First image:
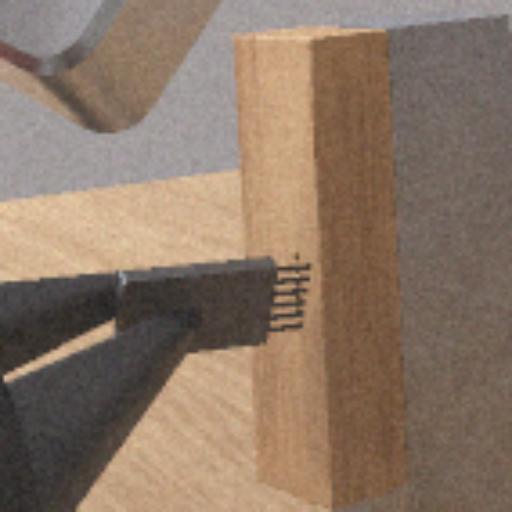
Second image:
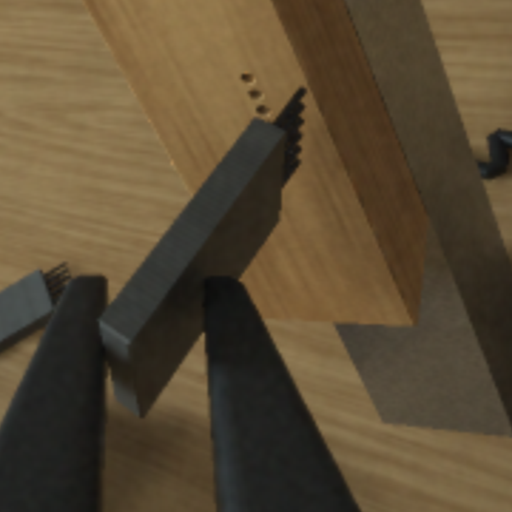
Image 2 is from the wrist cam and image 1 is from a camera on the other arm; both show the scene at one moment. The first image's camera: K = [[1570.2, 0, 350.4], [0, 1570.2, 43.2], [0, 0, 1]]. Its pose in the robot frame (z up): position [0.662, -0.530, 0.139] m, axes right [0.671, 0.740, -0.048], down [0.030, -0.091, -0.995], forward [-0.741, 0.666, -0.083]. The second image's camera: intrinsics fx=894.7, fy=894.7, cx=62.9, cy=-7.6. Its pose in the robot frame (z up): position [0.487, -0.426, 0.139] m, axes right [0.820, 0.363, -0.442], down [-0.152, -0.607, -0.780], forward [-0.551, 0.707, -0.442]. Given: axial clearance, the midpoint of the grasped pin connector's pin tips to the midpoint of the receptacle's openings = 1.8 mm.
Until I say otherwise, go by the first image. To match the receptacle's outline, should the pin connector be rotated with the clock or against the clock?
against
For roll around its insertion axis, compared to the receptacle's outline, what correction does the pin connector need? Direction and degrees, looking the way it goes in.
Counterclockwise 23.0°
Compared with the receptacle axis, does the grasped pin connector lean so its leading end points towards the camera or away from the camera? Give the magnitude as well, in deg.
towards, 16.9 degrees
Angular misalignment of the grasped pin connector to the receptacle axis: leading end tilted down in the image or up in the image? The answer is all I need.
down
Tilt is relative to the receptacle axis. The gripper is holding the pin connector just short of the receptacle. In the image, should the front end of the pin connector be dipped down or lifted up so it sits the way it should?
up
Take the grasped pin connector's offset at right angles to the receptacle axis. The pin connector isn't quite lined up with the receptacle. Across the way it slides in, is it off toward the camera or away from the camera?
toward
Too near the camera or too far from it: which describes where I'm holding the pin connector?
Too near the camera.
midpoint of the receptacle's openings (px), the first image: (298, 291)
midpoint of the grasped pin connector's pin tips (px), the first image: (306, 296)
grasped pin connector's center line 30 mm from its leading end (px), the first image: (142, 314)
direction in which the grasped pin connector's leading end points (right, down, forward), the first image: [0.92, -0.04, 0.40]
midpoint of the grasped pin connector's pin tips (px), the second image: (300, 126)
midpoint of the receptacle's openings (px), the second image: (267, 118)
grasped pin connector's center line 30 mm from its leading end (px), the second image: (147, 336)
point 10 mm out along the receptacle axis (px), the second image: (248, 183)
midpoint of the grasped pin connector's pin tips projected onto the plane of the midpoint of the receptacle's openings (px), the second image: (302, 115)
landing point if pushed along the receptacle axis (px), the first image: (313, 294)
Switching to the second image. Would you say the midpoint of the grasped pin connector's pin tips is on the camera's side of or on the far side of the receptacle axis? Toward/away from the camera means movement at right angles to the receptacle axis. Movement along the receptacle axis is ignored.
camera's side
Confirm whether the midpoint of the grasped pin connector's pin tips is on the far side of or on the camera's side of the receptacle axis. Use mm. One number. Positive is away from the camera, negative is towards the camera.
-2.2
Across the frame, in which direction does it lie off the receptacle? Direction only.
right
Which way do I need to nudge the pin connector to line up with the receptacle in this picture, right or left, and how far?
Left, 3.7 mm
